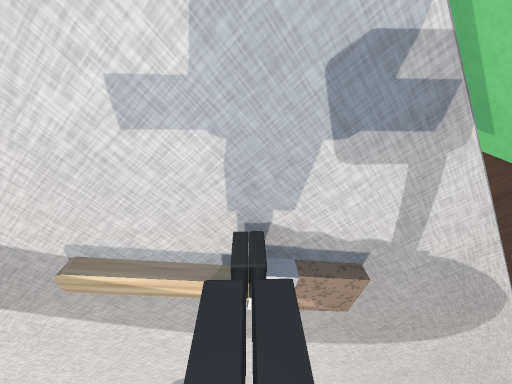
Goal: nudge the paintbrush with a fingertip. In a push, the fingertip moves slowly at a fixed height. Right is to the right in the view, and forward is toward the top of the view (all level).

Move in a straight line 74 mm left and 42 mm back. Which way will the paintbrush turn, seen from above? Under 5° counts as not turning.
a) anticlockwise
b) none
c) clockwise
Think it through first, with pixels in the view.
The push goes from [248, 248] to [135, 296].
In the view, it goes mostly left.
The center of mass is at [242, 283].
The push's line passes above the center of mass.
Pushing left, above the center of mass, turns it counterclockwise.
Answer: a

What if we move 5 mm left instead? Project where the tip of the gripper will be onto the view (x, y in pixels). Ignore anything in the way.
[239, 248]

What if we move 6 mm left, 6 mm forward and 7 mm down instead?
[236, 230]

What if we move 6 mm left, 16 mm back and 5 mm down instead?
[238, 259]

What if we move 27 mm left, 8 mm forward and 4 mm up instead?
[193, 244]
